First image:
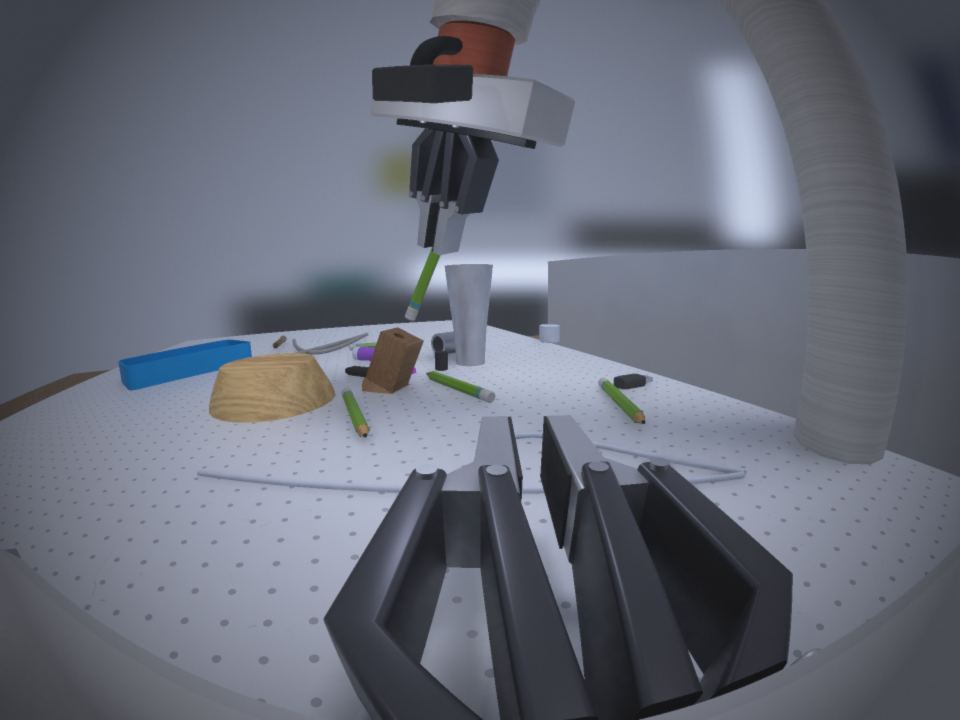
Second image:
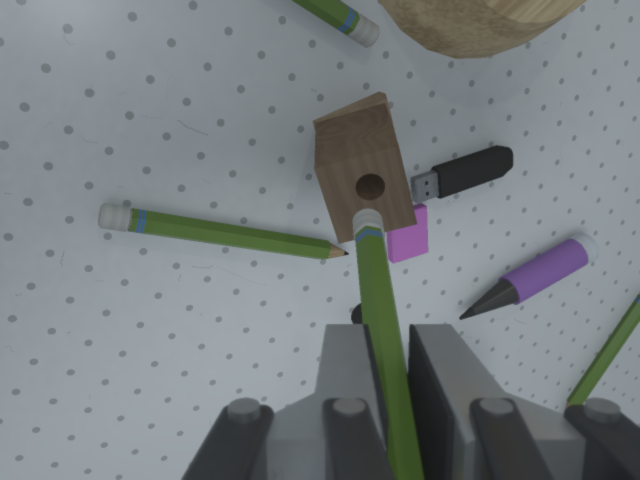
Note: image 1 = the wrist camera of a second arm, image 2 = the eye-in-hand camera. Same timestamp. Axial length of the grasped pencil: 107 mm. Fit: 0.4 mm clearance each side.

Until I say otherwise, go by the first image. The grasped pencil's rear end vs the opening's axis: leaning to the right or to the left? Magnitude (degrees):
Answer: right, 1°

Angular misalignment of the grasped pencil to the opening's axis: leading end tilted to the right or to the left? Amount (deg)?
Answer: left, 1°

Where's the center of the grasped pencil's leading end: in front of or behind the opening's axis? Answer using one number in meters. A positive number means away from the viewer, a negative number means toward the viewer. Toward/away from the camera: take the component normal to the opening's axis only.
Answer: 0.0012

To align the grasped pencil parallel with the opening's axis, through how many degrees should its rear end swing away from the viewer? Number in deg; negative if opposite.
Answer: -1
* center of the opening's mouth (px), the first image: (399, 335)
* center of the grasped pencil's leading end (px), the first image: (409, 318)
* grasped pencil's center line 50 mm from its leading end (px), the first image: (430, 265)
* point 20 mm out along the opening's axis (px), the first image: (406, 314)
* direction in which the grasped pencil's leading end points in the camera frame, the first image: [-0.39, 0.88, 0.27]
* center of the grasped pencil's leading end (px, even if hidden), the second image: (367, 220)
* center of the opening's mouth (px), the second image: (370, 187)
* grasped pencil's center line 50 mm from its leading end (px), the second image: (381, 324)
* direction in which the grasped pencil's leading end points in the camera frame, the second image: [0.00, -0.54, 0.84]
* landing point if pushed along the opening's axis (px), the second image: (363, 195)
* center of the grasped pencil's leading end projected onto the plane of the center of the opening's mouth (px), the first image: (403, 336)

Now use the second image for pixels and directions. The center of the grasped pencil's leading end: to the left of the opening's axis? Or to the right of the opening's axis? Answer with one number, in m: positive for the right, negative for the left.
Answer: -0.0026

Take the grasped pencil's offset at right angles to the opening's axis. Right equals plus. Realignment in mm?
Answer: 2.6 mm
